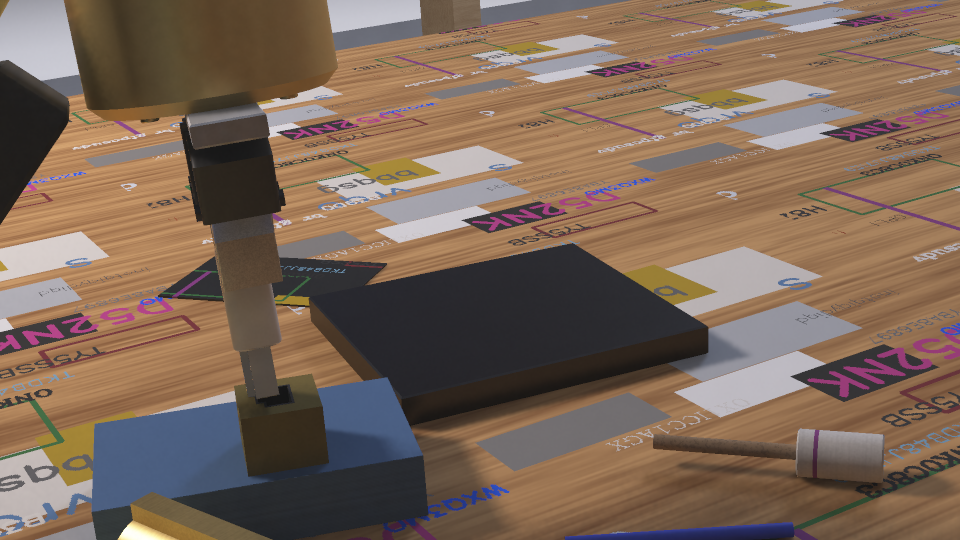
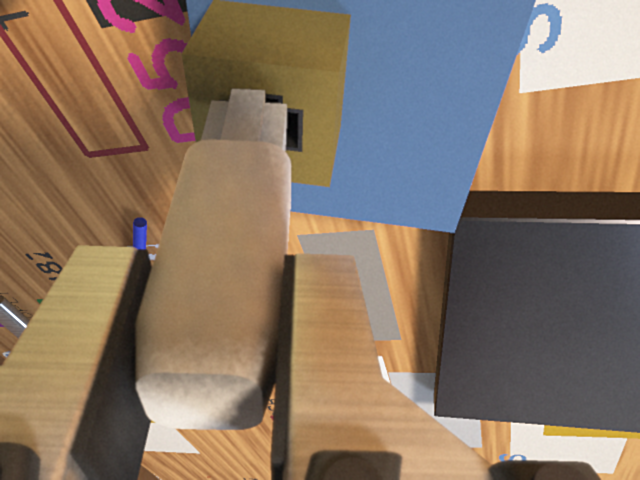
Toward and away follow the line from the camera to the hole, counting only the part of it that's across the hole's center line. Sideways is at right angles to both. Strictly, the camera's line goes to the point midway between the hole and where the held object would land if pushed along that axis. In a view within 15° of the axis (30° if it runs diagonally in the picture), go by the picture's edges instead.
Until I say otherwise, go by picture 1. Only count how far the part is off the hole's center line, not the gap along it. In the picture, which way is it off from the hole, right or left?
left
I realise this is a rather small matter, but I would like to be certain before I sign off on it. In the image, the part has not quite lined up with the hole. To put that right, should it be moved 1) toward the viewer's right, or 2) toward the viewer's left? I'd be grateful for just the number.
1
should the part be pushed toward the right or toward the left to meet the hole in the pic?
toward the right
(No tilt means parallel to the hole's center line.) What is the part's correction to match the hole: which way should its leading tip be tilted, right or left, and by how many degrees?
Left, 3 degrees
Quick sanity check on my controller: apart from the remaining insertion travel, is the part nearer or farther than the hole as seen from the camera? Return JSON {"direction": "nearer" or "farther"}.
{"direction": "nearer"}
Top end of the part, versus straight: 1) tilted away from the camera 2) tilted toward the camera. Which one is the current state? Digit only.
1
